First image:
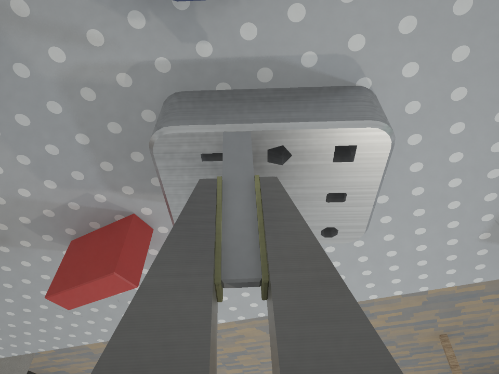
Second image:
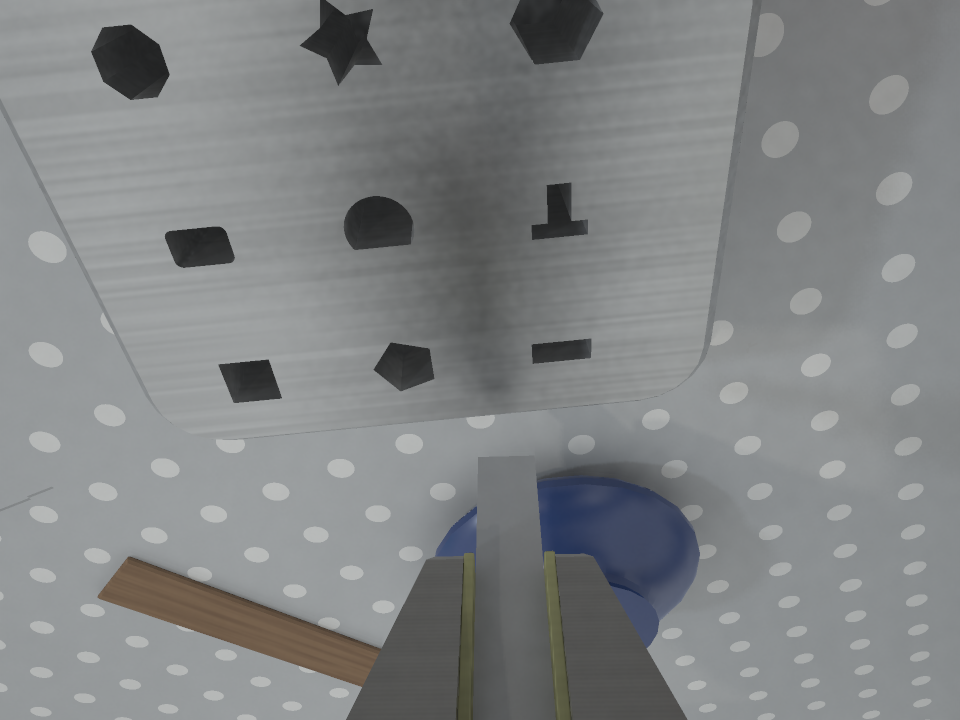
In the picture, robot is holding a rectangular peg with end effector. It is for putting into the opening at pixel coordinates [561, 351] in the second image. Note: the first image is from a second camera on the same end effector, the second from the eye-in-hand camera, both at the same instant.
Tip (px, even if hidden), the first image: [236, 135]
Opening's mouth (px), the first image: [213, 157]
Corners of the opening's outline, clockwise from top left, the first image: [200, 153], [225, 153], [226, 160], [201, 161]
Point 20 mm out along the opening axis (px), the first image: [207, 199]
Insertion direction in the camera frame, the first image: [0.01, -0.70, 0.71]
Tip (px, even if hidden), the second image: [506, 461]
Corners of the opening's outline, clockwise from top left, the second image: [531, 344], [591, 338], [591, 358], [532, 363]
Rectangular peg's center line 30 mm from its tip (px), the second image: [512, 650]
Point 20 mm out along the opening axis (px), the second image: [586, 449]
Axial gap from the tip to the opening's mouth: 7 mm
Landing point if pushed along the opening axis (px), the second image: [502, 429]
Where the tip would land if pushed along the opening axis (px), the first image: [237, 122]
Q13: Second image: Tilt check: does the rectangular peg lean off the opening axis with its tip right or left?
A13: Right
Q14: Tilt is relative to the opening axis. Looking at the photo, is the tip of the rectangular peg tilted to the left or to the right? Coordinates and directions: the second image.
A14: To the right.
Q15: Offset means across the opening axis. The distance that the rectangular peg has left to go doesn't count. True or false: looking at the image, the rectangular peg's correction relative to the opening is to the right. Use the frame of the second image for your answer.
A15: True
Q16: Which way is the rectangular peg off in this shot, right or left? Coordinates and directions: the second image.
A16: It's off to the left.
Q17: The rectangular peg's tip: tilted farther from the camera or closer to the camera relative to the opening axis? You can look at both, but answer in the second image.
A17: Farther
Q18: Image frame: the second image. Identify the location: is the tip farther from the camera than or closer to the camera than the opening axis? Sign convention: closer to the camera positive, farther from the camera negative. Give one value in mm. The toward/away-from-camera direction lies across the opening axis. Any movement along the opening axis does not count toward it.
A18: -13
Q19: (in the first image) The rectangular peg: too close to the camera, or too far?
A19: Too close
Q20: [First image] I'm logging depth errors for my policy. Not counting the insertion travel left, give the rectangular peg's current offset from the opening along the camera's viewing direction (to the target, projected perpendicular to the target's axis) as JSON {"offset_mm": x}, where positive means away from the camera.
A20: {"offset_mm": -16}
